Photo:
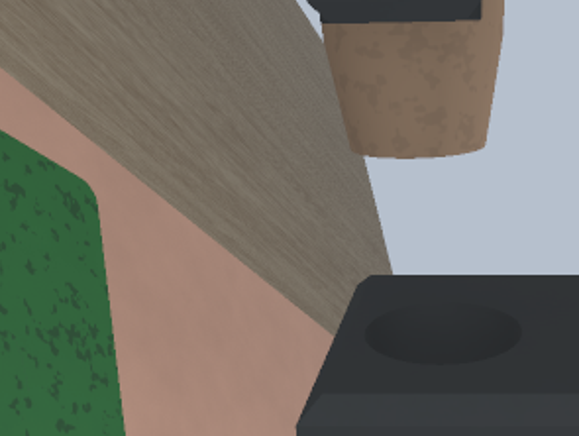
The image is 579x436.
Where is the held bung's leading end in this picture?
(418, 146)

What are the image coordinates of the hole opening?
(443, 330)

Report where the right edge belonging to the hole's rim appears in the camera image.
(522, 328)

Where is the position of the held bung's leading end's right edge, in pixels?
(485, 144)

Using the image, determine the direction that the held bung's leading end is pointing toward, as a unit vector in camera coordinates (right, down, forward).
[0.02, 0.96, 0.27]

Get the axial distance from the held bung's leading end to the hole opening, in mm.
23.3

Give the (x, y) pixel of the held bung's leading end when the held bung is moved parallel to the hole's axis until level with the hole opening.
(422, 344)

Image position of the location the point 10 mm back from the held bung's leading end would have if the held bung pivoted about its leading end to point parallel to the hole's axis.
(416, 52)

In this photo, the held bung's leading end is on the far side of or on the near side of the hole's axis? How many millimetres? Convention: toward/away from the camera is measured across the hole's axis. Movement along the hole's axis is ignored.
4.0 mm to the near side

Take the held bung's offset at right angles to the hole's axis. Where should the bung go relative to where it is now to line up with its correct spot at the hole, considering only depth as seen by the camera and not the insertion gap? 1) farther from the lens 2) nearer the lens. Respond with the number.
1

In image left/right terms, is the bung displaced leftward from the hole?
Yes

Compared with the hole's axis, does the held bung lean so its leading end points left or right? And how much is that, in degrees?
1 deg right
